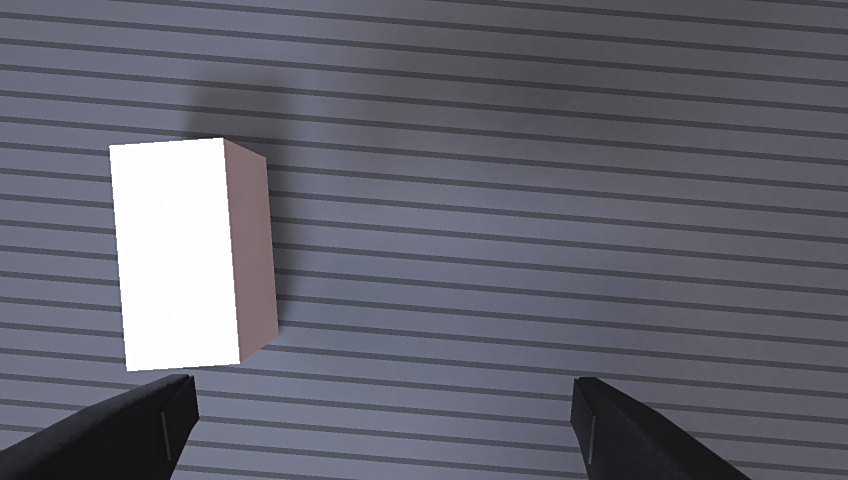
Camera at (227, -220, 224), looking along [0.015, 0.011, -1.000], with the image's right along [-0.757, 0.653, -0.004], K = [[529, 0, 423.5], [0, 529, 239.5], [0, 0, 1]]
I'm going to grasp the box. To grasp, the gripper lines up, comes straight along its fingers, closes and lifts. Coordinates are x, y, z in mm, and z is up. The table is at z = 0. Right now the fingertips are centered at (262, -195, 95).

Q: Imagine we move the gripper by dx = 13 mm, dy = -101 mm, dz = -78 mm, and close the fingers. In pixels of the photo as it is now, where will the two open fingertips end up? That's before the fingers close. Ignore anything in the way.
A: (87, 162) and (322, 163)

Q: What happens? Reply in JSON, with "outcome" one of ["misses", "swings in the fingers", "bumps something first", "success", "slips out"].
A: {"outcome": "success"}

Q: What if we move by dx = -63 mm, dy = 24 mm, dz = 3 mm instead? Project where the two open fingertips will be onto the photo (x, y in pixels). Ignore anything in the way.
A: (456, 306) and (843, 309)

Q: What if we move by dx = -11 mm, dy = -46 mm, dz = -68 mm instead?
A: (216, 227) and (463, 229)

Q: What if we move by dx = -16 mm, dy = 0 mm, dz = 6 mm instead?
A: (237, 360) and (630, 363)
